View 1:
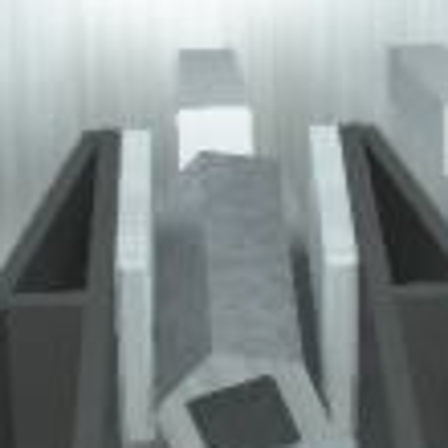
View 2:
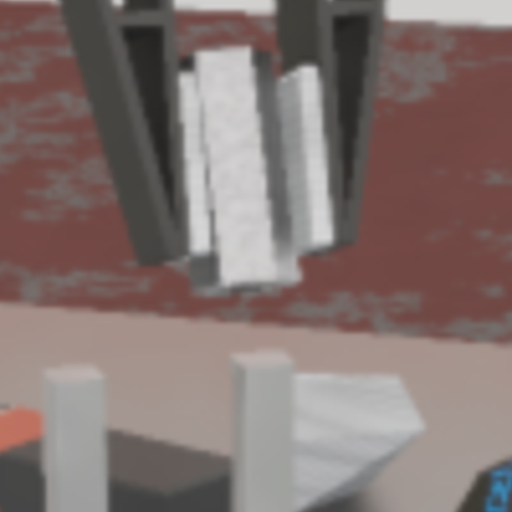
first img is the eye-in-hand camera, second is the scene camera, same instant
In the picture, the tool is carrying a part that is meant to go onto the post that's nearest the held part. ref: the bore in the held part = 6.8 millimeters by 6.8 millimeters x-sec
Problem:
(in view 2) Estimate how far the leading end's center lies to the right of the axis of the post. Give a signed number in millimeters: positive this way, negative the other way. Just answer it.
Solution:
-2
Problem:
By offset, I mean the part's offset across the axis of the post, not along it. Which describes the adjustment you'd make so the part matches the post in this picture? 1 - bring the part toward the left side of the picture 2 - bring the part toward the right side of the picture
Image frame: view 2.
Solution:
2
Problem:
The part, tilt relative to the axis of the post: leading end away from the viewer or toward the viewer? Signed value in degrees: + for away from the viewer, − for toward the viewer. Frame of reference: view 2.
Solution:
-21
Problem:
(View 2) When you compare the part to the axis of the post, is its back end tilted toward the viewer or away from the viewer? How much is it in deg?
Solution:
away, 21 deg
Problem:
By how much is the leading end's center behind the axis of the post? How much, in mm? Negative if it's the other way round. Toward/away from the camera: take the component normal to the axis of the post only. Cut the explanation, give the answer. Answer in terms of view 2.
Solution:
4
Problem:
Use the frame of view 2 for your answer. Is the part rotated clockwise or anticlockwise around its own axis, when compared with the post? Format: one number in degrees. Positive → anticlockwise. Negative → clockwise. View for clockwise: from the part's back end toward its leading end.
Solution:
20
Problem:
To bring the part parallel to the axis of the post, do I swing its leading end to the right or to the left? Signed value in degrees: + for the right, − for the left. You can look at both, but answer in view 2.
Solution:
-6
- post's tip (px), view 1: [215, 144]
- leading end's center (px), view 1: [228, 210]
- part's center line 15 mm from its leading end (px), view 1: [235, 314]
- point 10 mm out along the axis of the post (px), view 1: [217, 163]
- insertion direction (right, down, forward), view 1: [-0.03, -0.10, 0.99]
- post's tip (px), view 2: [263, 358]
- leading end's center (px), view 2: [245, 289]
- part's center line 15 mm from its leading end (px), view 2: [231, 166]
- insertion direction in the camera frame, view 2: [0.02, 0.96, 0.27]
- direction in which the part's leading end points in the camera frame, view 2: [0.11, 0.99, -0.10]
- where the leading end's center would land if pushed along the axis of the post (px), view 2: [246, 349]
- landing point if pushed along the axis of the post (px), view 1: [225, 194]
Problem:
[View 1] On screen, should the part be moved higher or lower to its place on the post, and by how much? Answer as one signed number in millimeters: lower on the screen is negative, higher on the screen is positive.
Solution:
+4 mm
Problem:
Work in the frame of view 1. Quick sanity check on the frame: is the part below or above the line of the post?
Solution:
Below
